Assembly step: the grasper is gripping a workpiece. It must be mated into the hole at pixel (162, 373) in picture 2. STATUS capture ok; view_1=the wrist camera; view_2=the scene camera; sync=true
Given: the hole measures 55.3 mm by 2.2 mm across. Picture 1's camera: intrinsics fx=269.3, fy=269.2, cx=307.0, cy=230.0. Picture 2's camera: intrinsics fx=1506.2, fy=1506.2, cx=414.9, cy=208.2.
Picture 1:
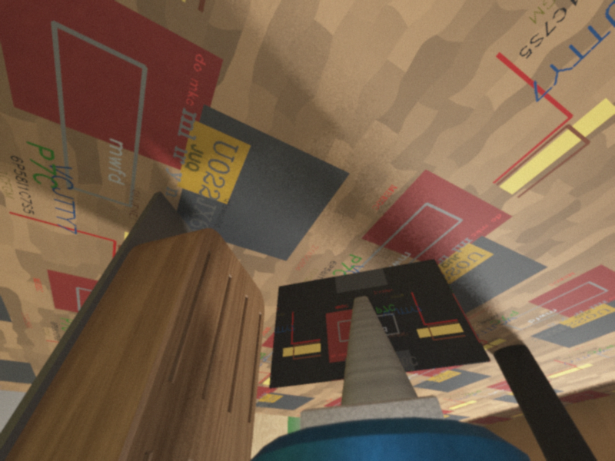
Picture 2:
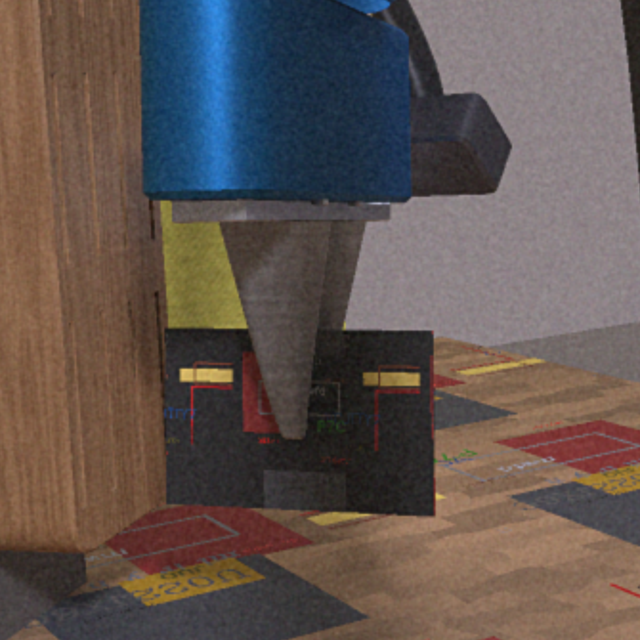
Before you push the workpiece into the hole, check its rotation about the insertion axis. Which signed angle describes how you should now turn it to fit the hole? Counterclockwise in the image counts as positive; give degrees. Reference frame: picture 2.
+6°
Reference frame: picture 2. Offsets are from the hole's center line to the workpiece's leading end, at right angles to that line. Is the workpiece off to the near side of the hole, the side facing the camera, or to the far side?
near
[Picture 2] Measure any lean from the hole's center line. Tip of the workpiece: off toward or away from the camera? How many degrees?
Away, 2°
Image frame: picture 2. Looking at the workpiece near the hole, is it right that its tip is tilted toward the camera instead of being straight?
No
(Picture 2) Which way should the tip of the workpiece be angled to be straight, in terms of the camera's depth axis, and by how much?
Toward the camera, 2°
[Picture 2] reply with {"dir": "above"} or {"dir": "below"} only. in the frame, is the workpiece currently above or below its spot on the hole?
{"dir": "below"}
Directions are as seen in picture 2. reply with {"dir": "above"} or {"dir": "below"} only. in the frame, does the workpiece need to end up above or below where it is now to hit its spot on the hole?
{"dir": "above"}
